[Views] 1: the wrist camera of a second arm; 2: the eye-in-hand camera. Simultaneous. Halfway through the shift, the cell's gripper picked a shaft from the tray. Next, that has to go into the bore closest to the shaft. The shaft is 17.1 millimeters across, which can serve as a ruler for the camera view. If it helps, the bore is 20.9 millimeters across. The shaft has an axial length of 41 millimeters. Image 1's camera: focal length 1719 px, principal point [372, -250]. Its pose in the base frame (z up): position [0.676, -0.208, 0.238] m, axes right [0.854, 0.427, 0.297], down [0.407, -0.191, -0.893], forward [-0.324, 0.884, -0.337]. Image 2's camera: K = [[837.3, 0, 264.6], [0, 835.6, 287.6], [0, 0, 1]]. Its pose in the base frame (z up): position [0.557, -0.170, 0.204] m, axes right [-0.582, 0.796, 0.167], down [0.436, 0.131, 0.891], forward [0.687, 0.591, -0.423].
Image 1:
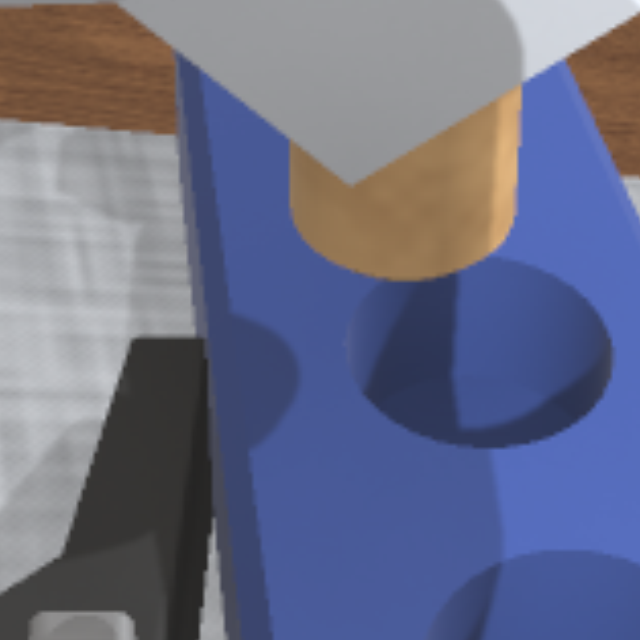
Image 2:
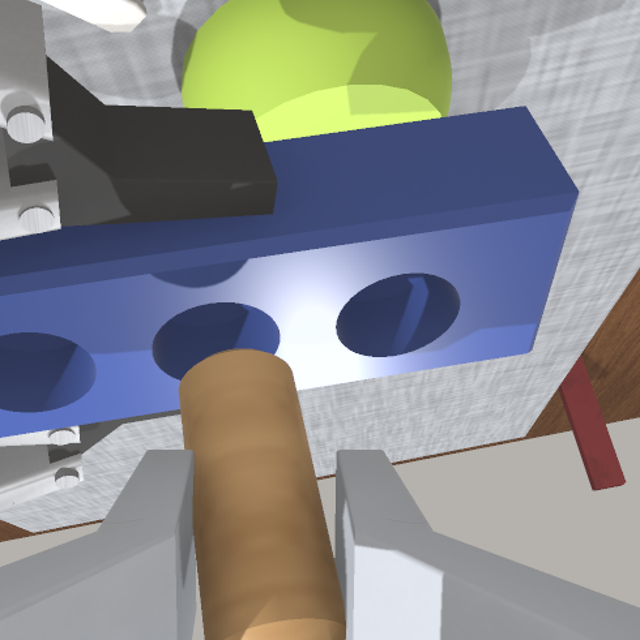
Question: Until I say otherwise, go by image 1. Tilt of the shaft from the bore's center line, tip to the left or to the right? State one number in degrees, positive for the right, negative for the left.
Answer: 0.0
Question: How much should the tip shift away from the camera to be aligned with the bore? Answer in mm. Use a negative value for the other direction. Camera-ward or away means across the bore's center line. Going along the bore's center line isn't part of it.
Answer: -1
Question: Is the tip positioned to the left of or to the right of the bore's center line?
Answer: left
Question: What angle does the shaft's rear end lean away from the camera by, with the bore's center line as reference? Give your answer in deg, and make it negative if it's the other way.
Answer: 0.0
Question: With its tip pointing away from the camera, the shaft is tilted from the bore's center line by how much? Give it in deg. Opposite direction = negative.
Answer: 0.0
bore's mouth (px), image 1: [478, 344]
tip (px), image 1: [402, 219]
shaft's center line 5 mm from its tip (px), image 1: [403, 165]
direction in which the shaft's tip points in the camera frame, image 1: [-0.01, 0.91, 0.40]
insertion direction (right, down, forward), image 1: [-0.01, 0.91, 0.40]
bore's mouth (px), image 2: [216, 345]
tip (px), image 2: [235, 377]
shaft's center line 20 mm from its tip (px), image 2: [254, 498]
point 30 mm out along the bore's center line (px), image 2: [241, 513]
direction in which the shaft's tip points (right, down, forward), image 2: [-0.15, -0.73, 0.67]
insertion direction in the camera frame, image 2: [-0.15, -0.73, 0.67]
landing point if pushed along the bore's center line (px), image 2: [225, 320]
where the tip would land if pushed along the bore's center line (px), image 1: [399, 335]
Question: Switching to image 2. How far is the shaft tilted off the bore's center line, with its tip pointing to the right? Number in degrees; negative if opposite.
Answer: 0.0
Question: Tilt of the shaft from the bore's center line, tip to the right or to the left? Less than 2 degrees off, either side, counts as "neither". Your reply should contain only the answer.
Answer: neither
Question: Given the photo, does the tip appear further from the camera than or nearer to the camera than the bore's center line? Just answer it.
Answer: nearer
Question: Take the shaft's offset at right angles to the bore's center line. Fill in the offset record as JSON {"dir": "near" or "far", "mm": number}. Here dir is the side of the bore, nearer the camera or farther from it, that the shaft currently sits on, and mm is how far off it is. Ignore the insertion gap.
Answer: {"dir": "near", "mm": 6}
